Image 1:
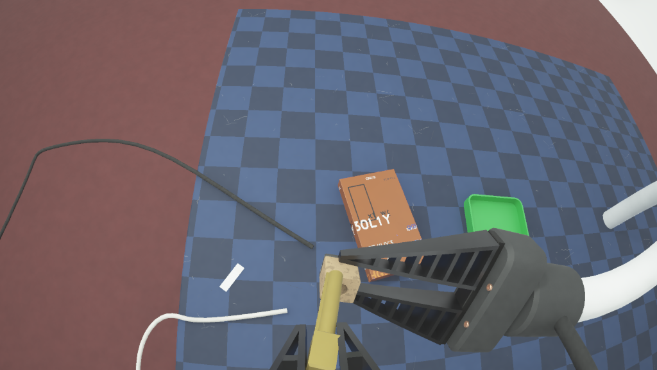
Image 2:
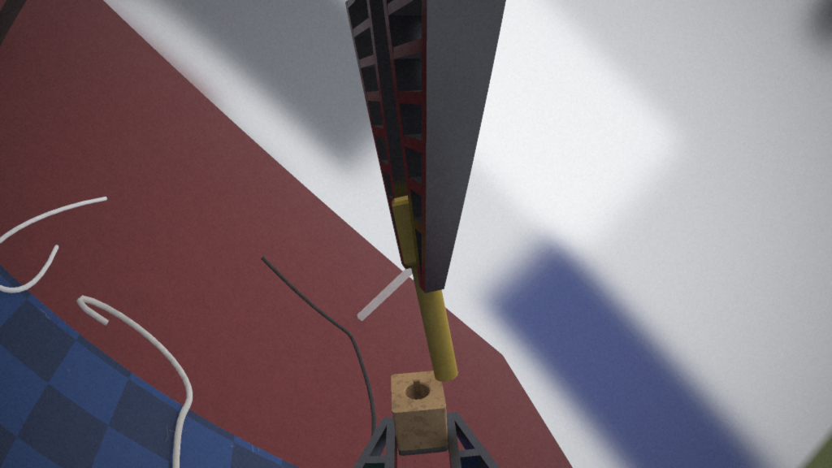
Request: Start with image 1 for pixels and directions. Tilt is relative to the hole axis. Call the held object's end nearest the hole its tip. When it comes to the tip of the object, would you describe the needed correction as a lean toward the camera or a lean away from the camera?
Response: Away

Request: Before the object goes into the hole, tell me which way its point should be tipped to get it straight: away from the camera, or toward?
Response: Away

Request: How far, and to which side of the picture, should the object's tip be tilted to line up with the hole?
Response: 10° to the left

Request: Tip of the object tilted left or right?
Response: Right

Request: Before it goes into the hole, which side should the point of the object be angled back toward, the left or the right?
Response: It should be angled back toward the left.

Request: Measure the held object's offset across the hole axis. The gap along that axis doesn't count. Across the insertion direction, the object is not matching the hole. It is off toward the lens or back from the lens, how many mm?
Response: Toward the lens, 12 mm.

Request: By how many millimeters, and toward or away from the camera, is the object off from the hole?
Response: 12 mm toward the camera.

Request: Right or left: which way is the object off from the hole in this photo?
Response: It's off to the left.

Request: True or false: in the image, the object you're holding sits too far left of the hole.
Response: True
